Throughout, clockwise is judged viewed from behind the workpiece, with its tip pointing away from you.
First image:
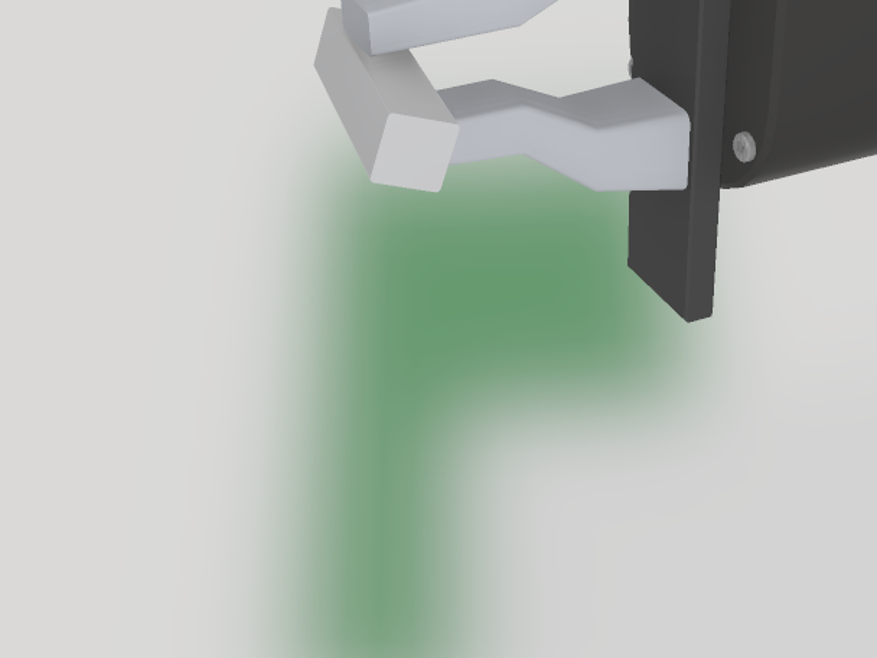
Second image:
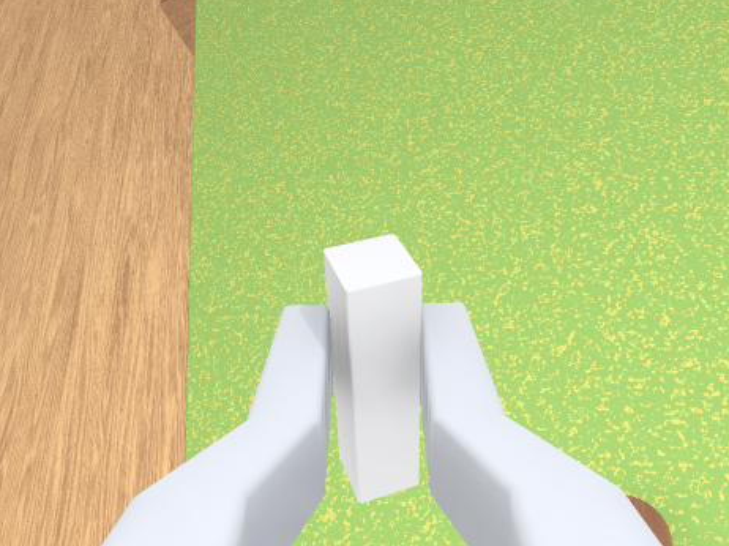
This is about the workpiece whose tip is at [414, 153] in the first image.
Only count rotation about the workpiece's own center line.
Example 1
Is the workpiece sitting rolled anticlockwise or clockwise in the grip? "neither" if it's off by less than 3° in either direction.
anticlockwise
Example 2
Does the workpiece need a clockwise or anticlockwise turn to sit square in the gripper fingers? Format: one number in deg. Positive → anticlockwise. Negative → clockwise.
-20
